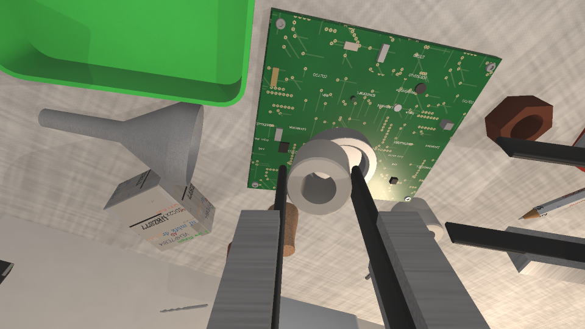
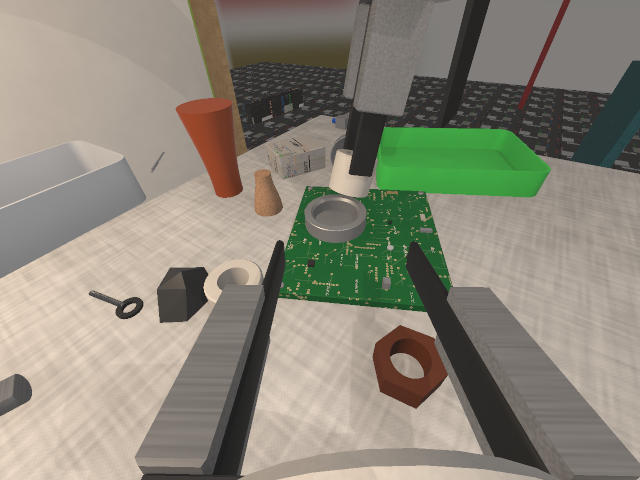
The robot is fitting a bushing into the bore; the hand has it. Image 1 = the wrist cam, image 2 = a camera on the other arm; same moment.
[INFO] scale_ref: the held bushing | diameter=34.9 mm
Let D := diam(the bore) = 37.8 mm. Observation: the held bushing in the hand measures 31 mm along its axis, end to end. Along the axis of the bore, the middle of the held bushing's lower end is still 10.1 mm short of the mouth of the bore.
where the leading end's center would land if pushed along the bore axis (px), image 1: (318, 156)
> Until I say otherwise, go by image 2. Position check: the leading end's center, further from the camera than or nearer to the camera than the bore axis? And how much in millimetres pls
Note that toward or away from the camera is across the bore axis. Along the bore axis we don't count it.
17.1 mm further
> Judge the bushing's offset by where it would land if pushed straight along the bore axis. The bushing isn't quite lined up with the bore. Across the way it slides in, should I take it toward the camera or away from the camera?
toward
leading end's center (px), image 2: (348, 189)
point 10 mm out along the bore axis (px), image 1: (342, 179)
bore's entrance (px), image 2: (335, 210)
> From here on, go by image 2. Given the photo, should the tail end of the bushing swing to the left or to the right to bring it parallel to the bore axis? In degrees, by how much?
12° left
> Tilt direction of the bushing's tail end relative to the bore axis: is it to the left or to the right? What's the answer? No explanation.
right
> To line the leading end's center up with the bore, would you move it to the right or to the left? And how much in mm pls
10.5 mm left
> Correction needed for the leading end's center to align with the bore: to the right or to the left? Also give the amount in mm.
10.5 mm left
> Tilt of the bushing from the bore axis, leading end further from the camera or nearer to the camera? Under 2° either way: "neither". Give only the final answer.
nearer
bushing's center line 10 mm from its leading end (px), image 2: (351, 178)
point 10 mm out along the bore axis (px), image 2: (335, 200)
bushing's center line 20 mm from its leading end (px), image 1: (319, 179)
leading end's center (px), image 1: (321, 165)
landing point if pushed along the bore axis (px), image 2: (347, 199)
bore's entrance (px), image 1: (339, 170)
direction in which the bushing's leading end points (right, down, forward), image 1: [0.15, -0.39, 0.91]
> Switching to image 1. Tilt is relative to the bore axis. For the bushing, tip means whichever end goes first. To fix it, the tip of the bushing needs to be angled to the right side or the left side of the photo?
It needs to be angled to the left side.
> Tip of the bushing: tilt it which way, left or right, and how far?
8° to the left
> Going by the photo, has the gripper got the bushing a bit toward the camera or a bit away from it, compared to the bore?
A bit toward the camera, 17.1 mm.
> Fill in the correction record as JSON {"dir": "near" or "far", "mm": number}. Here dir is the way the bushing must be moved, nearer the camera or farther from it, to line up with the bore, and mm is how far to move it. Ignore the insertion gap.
{"dir": "far", "mm": 17.1}
